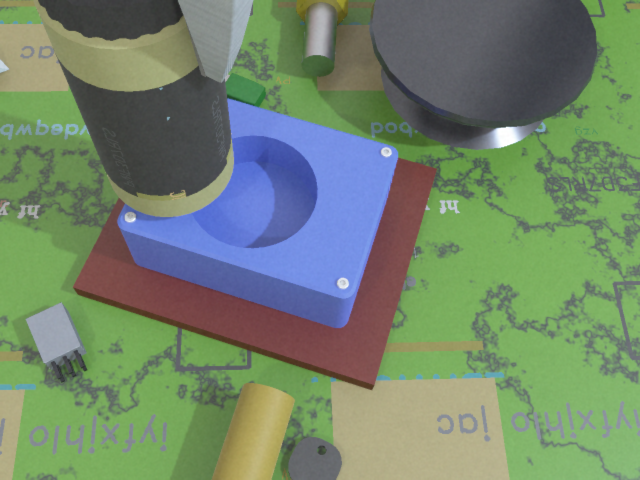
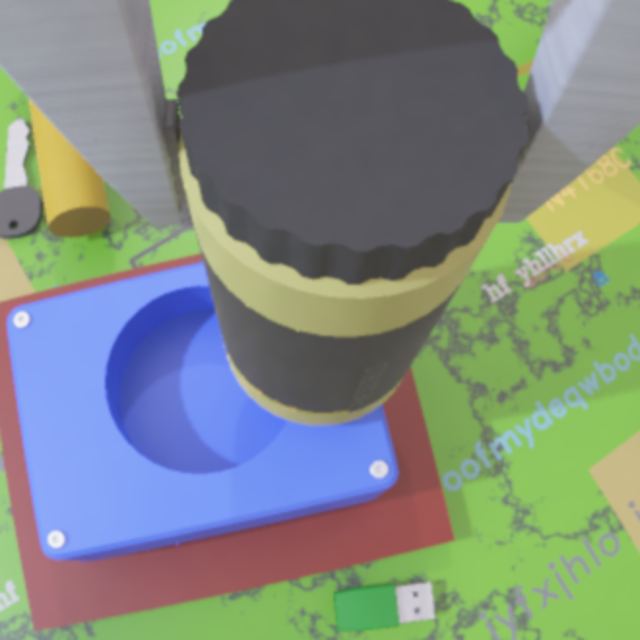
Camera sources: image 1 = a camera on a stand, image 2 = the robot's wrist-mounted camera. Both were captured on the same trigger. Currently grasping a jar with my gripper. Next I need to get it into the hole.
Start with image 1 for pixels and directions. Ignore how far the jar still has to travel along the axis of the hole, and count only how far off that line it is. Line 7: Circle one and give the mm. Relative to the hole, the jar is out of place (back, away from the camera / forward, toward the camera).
Back, away from the camera, 14.6 mm
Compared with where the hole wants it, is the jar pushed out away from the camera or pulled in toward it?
Pushed out
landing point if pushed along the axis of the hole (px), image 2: (317, 341)
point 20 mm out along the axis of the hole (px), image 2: (192, 357)
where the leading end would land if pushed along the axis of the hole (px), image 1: (173, 172)
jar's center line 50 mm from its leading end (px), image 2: (329, 265)
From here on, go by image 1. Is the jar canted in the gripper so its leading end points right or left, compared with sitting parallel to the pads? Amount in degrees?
0°
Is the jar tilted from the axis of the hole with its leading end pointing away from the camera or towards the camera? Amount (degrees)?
0°
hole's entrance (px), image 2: (200, 377)
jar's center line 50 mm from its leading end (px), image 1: (152, 89)
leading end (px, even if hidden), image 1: (171, 164)
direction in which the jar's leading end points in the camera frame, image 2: [0.01, 0.18, 0.98]
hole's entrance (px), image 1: (252, 189)
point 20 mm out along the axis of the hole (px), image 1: (250, 164)
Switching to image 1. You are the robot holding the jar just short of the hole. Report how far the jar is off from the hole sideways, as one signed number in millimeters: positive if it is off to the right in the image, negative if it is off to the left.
-31.6 mm
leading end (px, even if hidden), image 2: (318, 334)
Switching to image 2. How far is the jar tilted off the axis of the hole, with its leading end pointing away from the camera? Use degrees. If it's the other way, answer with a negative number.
0
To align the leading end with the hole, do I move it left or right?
left
